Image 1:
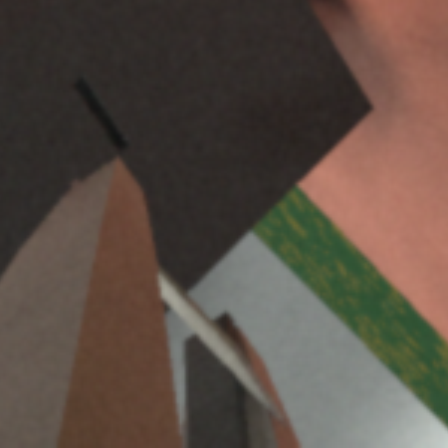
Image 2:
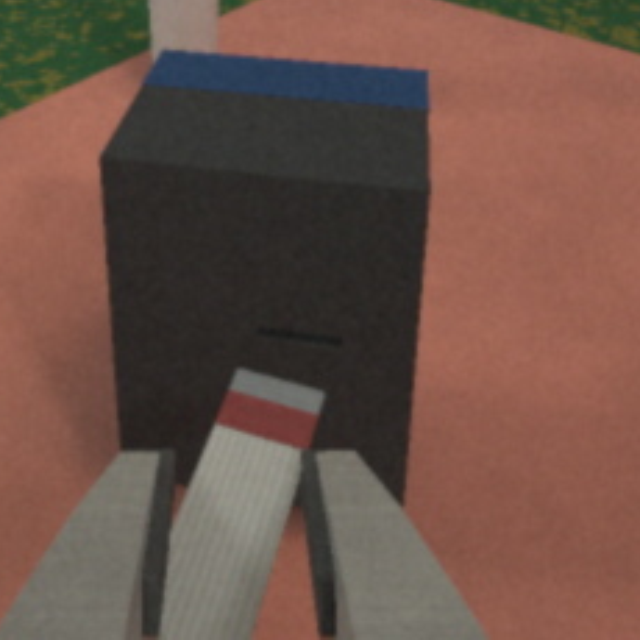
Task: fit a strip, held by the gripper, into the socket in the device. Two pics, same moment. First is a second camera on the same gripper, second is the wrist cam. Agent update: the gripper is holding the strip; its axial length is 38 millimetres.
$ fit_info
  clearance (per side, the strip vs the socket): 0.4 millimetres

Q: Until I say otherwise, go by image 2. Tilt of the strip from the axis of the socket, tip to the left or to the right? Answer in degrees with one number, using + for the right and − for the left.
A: +8
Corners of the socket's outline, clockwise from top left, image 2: [258, 328], [340, 339], [340, 347], [258, 336]
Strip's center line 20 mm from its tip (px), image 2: [236, 504]
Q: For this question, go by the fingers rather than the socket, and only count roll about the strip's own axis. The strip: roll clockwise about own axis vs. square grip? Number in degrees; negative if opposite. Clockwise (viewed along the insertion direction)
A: -1
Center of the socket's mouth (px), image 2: [299, 337]
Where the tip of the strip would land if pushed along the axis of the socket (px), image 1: [55, 160]
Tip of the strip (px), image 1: [96, 214]
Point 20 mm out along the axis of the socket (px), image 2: [283, 432]
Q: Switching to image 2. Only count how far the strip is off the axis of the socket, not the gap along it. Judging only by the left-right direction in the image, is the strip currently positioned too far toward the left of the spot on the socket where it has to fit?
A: Yes
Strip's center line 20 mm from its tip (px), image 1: [171, 293]
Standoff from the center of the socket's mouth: 20 mm
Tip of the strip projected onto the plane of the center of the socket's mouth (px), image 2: [296, 291]
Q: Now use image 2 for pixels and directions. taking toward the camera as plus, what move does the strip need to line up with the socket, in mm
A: -10 mm
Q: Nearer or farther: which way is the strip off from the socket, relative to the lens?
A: Nearer
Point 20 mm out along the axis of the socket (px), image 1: [148, 161]
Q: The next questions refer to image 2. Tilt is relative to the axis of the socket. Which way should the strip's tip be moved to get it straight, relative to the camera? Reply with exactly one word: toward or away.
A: away
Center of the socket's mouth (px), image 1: [102, 114]
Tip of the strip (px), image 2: [280, 382]
